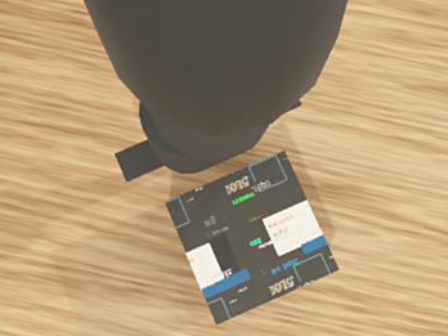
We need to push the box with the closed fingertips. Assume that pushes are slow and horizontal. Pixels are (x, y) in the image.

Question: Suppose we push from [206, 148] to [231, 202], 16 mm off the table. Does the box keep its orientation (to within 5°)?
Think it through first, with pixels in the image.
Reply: In the image, it goes mostly down.
The center of mass is at [247, 235].
The push's line passes through the center of mass.
Pushing down, through the center of mass, slides it with almost no turn.
Answer: Yes
